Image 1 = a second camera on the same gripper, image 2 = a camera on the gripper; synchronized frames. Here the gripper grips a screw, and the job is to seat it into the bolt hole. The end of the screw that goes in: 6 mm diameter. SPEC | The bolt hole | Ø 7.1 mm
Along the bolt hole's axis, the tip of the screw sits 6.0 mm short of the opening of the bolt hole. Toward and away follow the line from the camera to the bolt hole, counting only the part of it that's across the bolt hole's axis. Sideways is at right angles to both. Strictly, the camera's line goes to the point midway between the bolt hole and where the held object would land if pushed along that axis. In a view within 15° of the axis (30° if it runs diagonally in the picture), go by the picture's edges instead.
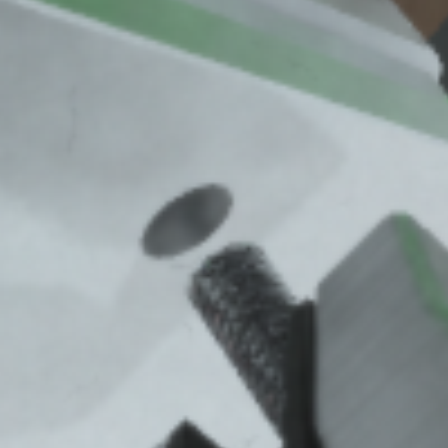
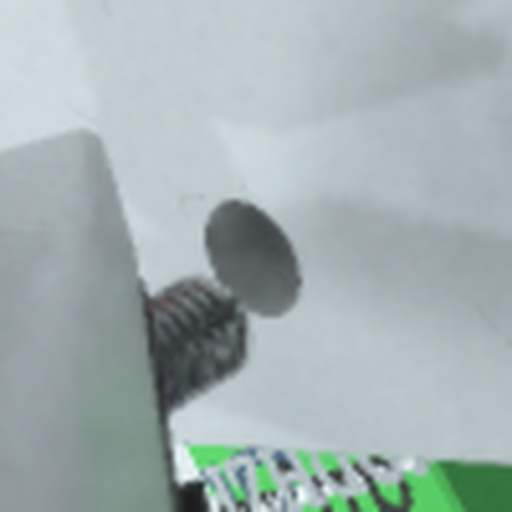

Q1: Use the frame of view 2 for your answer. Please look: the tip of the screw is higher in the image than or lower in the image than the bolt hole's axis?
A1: lower

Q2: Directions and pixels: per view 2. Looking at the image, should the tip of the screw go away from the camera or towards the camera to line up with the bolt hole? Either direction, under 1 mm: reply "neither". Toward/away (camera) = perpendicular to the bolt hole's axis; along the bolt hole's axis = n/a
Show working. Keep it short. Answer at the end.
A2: View 2: leading end at (214, 323), bolt hole at (252, 259)
View 1: leading end at (223, 270), bolt hole at (187, 222)
Let g be the gap along the axis, d the offset away from view 2's camera, and s the offset downward in view 2
s ≈ 1.9 mm
In view 2 it looks 3.5 mm out along the axis: 0.77 g + 0.64 d - 0.01 s = 3.5
In view 1 it looks 0.1 mm across the axis (right is positive): 0.7 d + 0.72 s = 0.1
Solving: g = 6.1 mm, d = -1.8 mm
Final answer: away
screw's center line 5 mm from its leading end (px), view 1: (261, 327)
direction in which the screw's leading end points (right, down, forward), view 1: [-0.51, -0.73, 0.45]
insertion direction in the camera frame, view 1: [-0.53, -0.72, 0.45]
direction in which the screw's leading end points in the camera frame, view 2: [0.72, -0.31, 0.62]
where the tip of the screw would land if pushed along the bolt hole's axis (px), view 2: (288, 278)
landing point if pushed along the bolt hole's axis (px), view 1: (177, 205)
